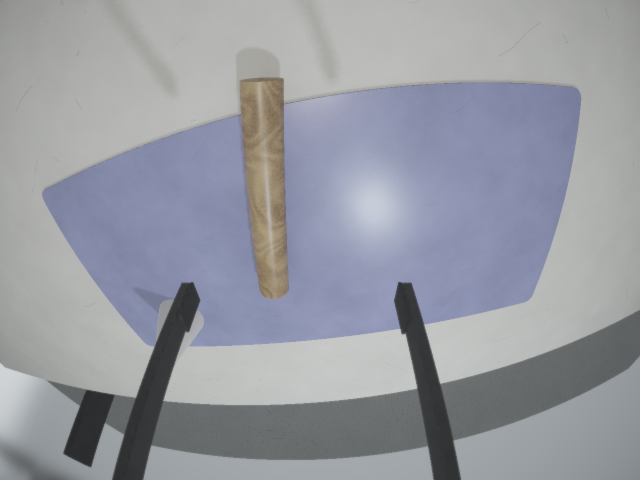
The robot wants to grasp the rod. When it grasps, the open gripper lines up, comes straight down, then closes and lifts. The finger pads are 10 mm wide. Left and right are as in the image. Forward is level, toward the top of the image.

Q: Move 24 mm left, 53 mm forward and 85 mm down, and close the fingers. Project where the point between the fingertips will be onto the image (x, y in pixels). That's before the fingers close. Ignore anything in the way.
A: (255, 95)

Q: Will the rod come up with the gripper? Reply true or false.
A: true

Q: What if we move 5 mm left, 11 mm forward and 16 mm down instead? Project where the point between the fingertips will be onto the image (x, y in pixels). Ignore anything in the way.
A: (281, 241)

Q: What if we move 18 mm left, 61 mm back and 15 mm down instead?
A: (268, 349)

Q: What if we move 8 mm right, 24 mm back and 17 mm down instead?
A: (316, 302)

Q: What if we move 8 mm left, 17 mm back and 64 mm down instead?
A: (288, 228)

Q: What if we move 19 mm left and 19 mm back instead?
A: (250, 325)

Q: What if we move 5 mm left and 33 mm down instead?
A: (287, 236)

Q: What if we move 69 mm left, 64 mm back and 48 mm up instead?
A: (154, 447)

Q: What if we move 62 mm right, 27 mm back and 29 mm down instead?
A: (426, 285)
